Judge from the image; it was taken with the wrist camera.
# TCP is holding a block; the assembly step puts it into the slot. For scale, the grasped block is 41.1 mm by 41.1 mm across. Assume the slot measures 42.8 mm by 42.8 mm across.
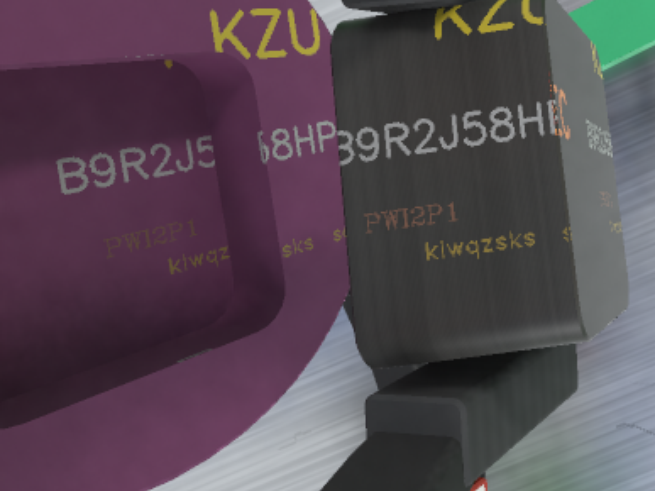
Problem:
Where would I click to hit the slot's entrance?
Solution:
(127,218)
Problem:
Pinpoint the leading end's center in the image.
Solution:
(411,194)
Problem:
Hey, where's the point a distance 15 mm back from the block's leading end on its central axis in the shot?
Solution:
(519,178)
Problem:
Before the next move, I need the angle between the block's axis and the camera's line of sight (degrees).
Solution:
69
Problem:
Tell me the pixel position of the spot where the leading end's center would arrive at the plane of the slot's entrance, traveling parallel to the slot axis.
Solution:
(259,197)
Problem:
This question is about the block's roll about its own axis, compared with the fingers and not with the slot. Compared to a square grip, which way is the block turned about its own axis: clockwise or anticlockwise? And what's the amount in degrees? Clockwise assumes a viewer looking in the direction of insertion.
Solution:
8° clockwise
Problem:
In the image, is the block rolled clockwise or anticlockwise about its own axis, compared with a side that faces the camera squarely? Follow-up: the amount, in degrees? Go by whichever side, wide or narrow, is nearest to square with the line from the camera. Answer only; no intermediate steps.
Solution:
4° clockwise
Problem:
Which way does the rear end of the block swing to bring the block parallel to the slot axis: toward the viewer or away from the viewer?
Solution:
Toward
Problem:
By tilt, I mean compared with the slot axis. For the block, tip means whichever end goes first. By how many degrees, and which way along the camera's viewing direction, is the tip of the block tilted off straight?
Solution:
25° toward the camera
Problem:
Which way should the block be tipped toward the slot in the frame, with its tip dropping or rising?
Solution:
rising
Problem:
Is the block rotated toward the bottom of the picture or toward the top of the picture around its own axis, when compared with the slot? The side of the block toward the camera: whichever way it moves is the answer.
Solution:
Up
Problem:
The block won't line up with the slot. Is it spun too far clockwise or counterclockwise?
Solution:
It's spun 11° too far clockwise.
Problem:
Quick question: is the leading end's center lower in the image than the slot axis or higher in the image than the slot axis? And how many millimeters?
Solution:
3 mm higher
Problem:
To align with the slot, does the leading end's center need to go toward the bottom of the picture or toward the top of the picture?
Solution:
Down
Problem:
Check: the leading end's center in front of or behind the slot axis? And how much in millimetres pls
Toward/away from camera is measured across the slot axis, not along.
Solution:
19 mm behind
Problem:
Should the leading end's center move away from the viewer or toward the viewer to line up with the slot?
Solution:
Toward
